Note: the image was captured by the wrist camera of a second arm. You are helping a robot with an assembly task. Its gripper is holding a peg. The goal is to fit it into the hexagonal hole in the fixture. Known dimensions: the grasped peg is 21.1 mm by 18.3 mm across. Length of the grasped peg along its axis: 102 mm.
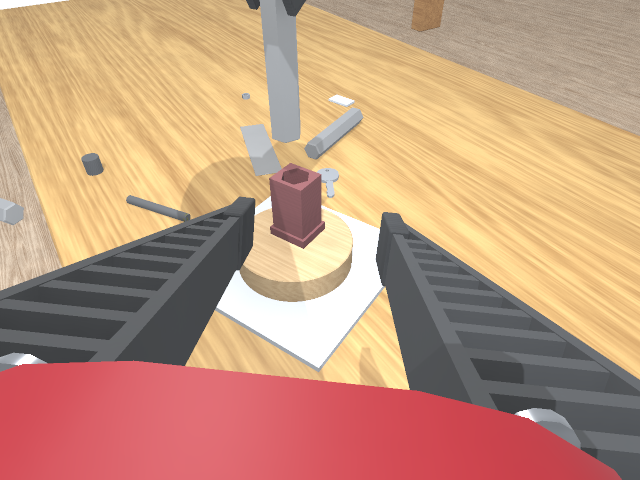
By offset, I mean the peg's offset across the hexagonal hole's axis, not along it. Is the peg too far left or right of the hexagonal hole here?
left
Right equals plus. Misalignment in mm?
-4.5 mm
